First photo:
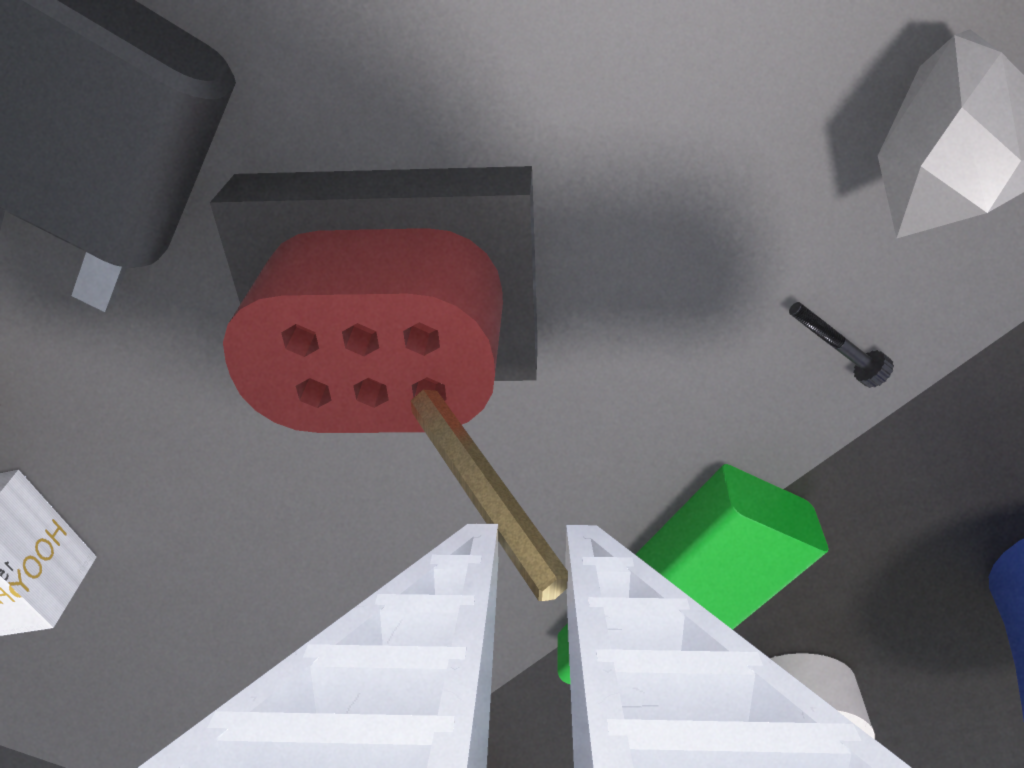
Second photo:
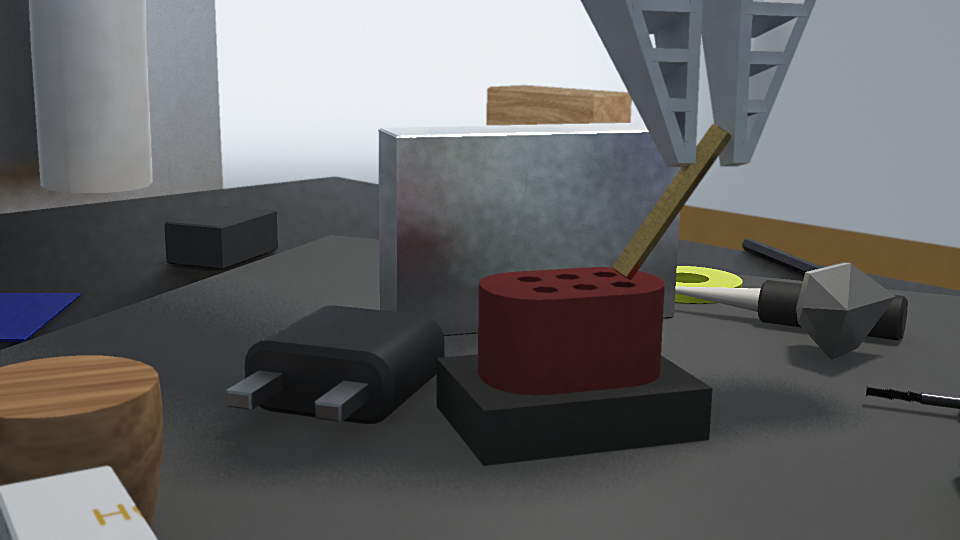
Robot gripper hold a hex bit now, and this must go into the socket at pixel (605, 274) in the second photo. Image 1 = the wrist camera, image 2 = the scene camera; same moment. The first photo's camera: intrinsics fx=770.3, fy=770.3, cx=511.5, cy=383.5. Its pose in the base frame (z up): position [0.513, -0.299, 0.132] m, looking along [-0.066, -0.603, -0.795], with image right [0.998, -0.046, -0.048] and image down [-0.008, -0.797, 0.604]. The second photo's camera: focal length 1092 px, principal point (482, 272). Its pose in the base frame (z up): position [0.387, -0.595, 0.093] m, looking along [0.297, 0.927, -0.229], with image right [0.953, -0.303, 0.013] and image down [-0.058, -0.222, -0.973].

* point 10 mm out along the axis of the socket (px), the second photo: (606, 233)
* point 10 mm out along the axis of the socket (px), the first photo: (411, 378)
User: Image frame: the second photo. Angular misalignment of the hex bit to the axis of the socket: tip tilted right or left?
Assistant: left
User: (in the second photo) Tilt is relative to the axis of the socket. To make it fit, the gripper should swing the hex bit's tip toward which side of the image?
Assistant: Right
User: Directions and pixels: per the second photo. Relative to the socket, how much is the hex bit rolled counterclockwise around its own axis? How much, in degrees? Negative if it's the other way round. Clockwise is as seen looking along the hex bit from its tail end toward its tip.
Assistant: -2
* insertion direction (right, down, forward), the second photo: [-0.01, 0.97, 0.23]
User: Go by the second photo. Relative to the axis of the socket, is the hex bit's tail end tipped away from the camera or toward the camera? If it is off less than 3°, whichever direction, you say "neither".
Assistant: away
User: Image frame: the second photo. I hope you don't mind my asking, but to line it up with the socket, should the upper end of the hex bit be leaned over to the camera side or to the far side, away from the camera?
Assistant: Camera side
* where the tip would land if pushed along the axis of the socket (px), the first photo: (425, 391)
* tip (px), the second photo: (621, 274)
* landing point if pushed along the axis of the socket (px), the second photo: (620, 284)
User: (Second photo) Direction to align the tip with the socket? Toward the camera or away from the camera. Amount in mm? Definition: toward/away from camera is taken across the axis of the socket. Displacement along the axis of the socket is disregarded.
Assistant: 9 mm away
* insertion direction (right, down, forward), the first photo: [0.05, -0.60, 0.80]
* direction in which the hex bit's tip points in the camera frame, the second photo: [-0.56, 0.82, 0.14]
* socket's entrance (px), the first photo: (421, 339)
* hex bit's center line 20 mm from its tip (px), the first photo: (483, 486)
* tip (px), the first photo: (423, 400)
